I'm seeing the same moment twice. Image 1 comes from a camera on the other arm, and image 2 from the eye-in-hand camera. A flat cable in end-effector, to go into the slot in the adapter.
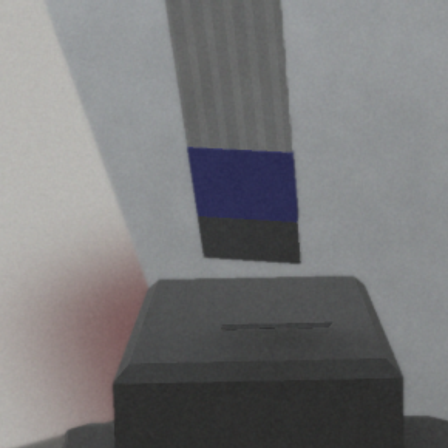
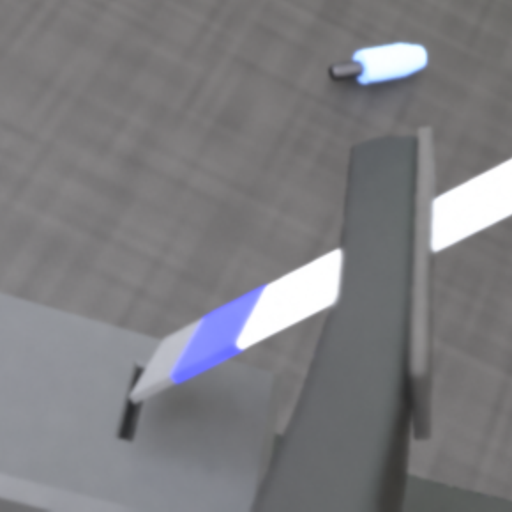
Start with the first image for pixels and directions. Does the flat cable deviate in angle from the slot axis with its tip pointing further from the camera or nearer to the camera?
Further
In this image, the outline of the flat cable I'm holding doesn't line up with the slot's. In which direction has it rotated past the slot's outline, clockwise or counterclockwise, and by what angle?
Clockwise, 13°.
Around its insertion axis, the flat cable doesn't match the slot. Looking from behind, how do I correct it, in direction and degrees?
Counter-clockwise by 13°
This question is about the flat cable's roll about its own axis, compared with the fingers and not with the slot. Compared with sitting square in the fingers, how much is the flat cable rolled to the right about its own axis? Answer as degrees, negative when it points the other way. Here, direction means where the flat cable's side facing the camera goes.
-19
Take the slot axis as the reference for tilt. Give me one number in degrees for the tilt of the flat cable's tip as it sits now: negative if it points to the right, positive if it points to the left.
-4°
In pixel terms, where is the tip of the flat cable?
(252, 258)
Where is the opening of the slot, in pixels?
(277, 326)
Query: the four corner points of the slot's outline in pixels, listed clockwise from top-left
(225, 325), (328, 323), (329, 326), (225, 328)
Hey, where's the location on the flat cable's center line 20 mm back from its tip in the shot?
(224, 17)
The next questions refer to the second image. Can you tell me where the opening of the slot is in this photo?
(136, 400)
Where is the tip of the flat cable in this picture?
(149, 370)
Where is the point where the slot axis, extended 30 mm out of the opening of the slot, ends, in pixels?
(265, 96)
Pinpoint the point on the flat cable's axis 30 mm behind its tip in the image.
(485, 199)
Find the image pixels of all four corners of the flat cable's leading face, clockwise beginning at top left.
(164, 338), (169, 344), (134, 403), (128, 397)
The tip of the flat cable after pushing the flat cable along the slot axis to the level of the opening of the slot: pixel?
(130, 416)
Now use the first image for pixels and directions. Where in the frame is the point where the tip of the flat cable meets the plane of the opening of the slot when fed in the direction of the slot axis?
(254, 326)
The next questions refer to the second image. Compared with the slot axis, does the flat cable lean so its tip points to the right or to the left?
Left
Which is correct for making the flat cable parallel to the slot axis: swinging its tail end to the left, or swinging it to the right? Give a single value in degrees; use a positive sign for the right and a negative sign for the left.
-32
